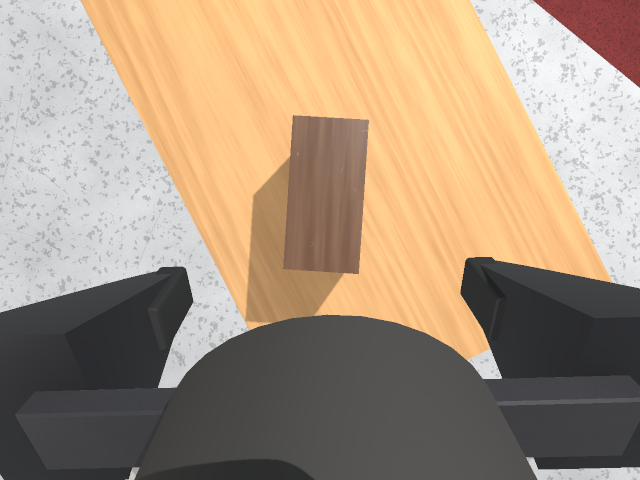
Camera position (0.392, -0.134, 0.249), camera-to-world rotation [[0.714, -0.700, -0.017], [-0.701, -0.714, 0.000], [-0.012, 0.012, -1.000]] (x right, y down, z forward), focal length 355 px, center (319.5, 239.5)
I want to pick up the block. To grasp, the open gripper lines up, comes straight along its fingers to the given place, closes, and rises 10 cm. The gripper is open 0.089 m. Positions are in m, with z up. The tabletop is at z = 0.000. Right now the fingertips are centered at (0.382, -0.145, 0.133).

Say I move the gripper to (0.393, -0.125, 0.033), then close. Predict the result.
It's held firmly, and lifts cleanly.

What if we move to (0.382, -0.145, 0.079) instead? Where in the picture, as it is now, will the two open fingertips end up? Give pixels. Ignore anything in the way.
(232, 269) and (418, 263)

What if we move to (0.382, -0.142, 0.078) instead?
(229, 264) and (413, 258)

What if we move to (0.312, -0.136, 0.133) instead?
(20, 414) and (288, 407)

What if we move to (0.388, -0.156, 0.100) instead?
(246, 283) and (457, 276)
